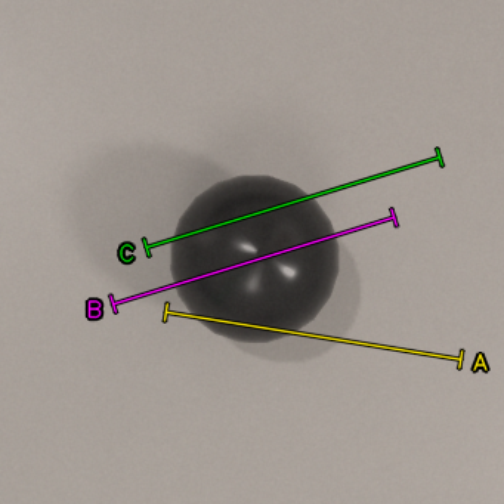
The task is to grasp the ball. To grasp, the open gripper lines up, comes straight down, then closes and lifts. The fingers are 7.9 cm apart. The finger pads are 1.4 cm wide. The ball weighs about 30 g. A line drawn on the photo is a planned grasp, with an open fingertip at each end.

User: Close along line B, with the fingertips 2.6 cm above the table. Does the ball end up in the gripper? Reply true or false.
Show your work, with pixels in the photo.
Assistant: Open fingertips: (113, 304) and (394, 217)
Way in: clear.
The fingers overlap it by 2.0 cm from their tips.
Width at the pads: 4.3 cm
Once gripped, the pads press on it about 10° from head-on.
Weight: about 30 g
Center of mass: (253, 258), 0.1 cm horizontally from the middle of where it's gripped
The pads can hold that.
Answer: true
